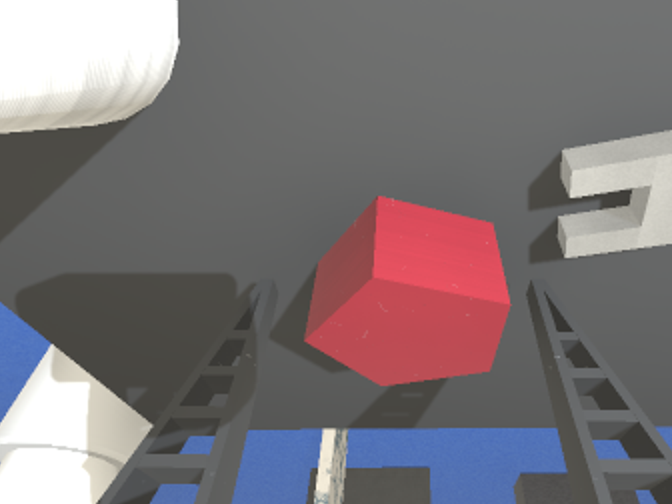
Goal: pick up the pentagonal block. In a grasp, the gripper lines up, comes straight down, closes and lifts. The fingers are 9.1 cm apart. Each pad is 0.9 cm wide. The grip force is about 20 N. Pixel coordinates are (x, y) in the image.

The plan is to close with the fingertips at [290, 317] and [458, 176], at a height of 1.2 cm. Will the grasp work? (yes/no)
yes
